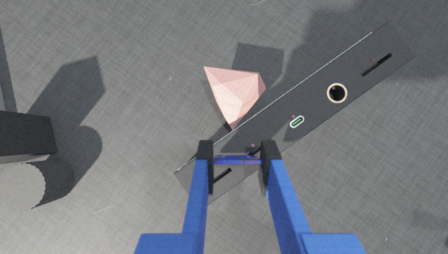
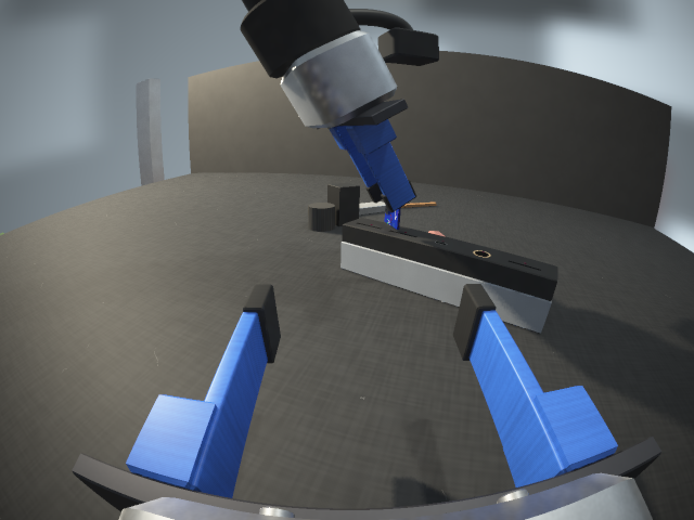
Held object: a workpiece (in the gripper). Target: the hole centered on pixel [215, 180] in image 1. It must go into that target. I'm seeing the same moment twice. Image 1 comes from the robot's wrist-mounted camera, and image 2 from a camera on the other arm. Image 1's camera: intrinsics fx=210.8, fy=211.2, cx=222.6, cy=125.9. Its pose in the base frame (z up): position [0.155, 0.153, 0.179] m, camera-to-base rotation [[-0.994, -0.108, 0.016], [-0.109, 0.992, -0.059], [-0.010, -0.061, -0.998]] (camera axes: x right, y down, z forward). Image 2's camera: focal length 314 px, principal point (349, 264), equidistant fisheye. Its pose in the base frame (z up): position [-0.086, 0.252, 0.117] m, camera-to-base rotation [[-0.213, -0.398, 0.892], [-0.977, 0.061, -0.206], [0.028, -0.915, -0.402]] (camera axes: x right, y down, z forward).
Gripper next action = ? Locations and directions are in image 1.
Roll the workpiece 35 deg counterclockwise, as seen from its rear end. Move the workpiece 12.2 mm left and 15.2 mm down in the image. Then slide it straight in.
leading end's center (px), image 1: (234, 156)
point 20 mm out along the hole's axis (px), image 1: (213, 187)
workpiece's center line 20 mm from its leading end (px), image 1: (236, 159)
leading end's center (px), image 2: (391, 225)
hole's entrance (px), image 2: (368, 225)
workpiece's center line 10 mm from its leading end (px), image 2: (392, 213)
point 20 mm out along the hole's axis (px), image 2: (370, 202)
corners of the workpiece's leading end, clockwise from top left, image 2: (384, 221), (386, 221), (399, 229), (396, 229)
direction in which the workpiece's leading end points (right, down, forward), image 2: [-0.03, 0.92, 0.40]
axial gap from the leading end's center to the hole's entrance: 3.0 mm
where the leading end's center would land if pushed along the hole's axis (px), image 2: (391, 228)
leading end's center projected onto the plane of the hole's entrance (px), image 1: (234, 156)
